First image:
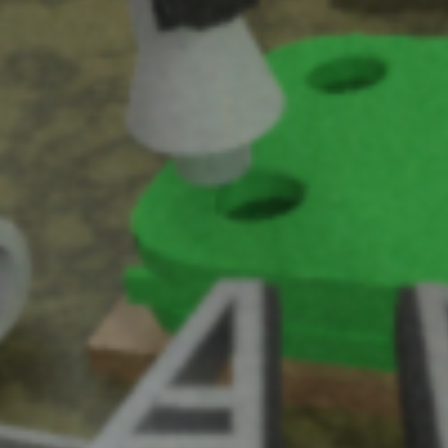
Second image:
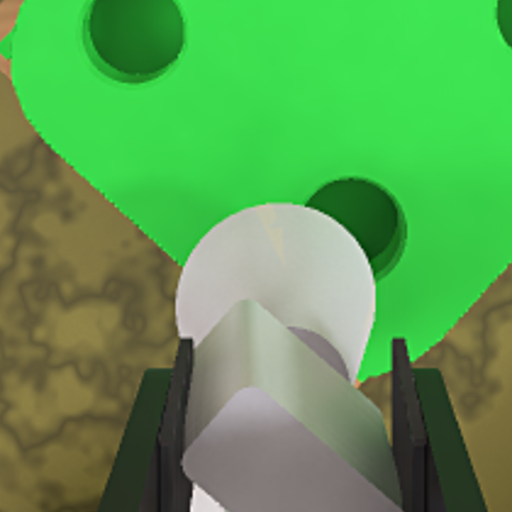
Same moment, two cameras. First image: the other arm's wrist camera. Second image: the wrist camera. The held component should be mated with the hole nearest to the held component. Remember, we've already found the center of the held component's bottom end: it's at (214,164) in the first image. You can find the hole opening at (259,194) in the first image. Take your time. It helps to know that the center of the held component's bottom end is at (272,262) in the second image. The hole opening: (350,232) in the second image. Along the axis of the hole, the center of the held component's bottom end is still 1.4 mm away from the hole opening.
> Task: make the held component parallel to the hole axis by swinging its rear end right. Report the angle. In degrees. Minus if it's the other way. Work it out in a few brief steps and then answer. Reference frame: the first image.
Tip at (214,164)
20 mm back along its center line: (199,74)
If it were straight, that would be at (197,71)
The difference has a component of 2.0 px right
At about 5.47 px/mm, that's 2.0 / 5.47 = 0.4 mm
Its rear end leans asin(0.4 / 20) = 1° that way, so its tip points left
Answer: -1

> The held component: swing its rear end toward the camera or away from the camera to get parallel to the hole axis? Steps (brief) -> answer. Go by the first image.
Tip at (214,164)
20 mm back along its center line: (199,74)
If it were straight, that would be at (197,71)
The difference has a component of 3.6 px toward the camera
At about 2.43 px/mm, that's 3.6 / 2.43 = 1.5 mm
Its rear end leans asin(1.5 / 20) = 4° that way, so its tip points away from the camera
Answer: away

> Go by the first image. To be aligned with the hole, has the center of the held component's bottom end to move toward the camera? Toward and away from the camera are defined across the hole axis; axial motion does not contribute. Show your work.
The first image: tip at (214,164), hole at (259,194)
The second image: tip at (272,262), hole at (350,232)
Let g be the gap along the axis, d the offset away from the first image's camera, and s the offset to the right in the first image
s ≈ -7.4 mm
In the first image it looks 7.0 mm out along the axis: 0.86 g + 0.51 d + 0.01 s = 7.0
In the second image it looks -13.2 mm across the axis (right is positive): -0.92 d + 0.38 s = -13.2
Solving: g = 1.5 mm, d = 11.3 mm
Answer: yes

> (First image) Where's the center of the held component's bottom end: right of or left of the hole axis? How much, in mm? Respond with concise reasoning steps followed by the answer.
Tip at (214,164), hole at (259,194)
Gap along the axis ≈ 1.4 mm
Pushed straight in, it lands at (215,171)
Its miss has a component of 39.4 px left
Scale that way ≈ 5.36 px/mm
Offset = 39.4 / 5.36 = 7.4 mm
Answer: 7.4 mm left
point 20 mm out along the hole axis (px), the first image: (243,99)
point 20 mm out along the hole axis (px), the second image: (359,295)
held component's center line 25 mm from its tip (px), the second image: (282,353)
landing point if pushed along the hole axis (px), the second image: (272,258)
